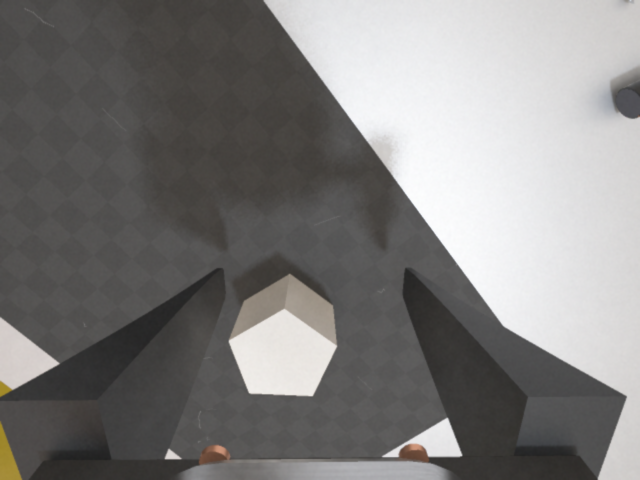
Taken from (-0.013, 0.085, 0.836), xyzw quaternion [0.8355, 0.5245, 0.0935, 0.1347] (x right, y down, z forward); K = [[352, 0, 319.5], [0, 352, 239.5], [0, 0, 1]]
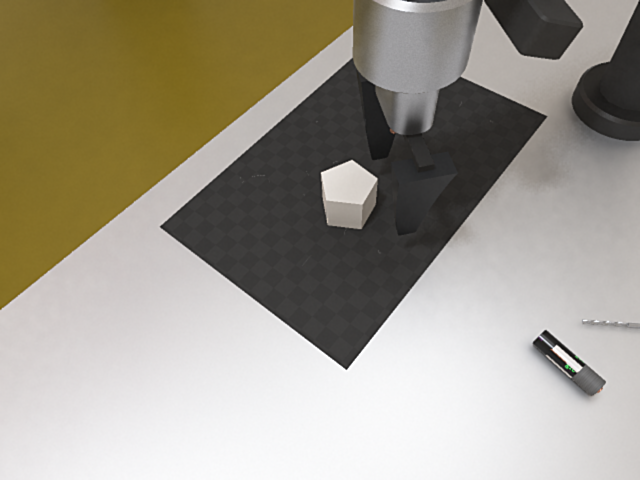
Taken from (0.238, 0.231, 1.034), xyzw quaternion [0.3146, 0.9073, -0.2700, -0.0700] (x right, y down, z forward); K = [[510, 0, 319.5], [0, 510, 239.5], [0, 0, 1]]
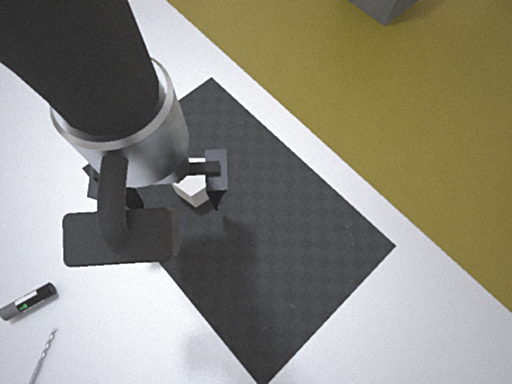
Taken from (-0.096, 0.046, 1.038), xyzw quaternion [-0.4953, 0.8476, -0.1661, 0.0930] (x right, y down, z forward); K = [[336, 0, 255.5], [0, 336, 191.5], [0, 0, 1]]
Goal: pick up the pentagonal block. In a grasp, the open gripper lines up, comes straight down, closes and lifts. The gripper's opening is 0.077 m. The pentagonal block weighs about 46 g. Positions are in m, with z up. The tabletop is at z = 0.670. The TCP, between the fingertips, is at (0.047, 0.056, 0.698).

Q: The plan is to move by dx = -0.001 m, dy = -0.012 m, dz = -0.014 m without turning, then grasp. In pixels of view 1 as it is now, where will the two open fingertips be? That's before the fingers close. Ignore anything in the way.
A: (209, 277) and (372, 277)

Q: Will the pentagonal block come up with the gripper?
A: No

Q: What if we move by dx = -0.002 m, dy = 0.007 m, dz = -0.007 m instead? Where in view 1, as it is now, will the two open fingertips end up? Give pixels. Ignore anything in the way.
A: (240, 265) and (413, 265)
